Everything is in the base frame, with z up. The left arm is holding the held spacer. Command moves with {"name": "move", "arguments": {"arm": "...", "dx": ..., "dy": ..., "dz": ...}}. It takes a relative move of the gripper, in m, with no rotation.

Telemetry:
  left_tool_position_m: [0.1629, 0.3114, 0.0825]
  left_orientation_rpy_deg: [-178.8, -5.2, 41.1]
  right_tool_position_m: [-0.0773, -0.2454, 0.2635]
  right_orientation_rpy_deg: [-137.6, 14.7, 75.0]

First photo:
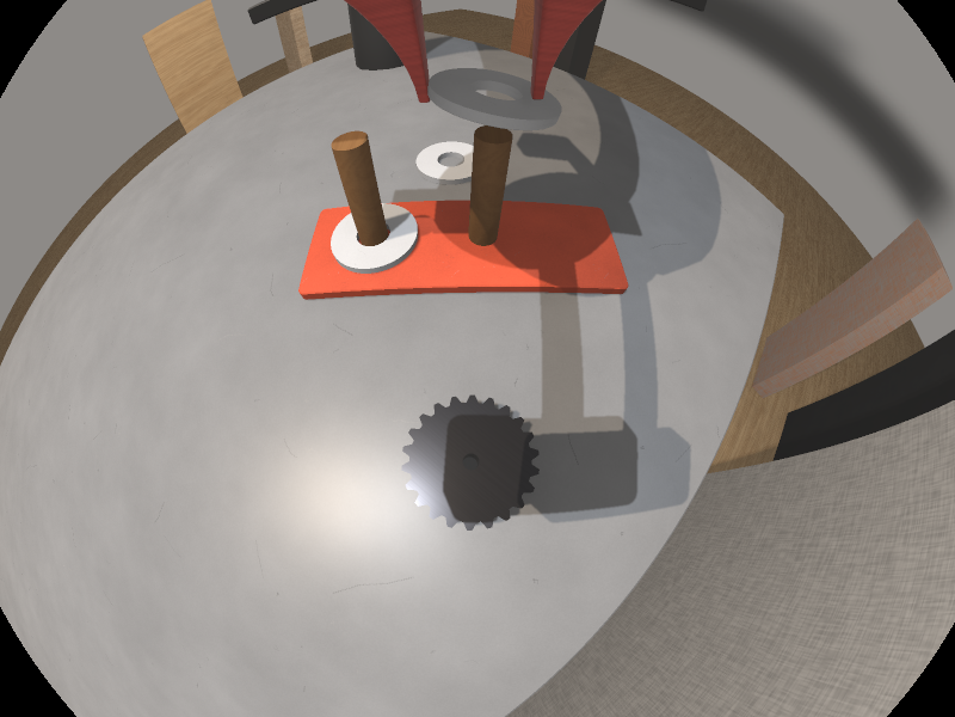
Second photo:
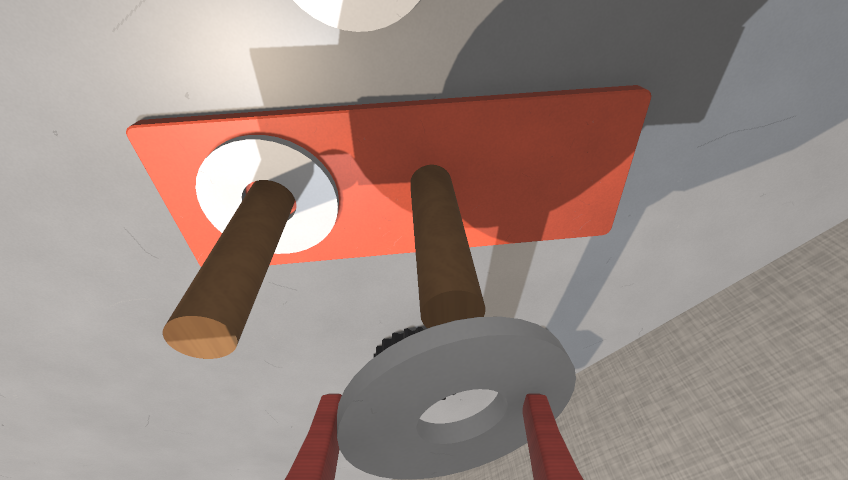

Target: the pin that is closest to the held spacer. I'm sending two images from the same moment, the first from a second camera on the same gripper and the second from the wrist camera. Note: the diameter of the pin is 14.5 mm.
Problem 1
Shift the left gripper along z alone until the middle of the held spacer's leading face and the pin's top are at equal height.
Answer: {"name": "move", "arguments": {"arm": "left", "dx": 0.0000, "dy": 0.0000, "dz": -0.0169}}
